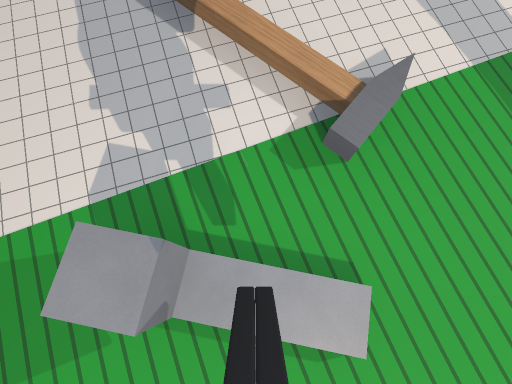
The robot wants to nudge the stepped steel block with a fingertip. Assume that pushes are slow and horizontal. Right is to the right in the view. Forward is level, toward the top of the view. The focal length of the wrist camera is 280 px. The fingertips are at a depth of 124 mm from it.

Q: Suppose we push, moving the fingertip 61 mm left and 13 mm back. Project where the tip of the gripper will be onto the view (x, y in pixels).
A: (111, 338)

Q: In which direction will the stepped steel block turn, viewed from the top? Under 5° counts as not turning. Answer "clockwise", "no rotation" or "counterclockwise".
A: clockwise

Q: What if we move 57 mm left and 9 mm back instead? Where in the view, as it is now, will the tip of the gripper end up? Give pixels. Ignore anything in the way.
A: (122, 327)

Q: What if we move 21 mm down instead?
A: (254, 300)
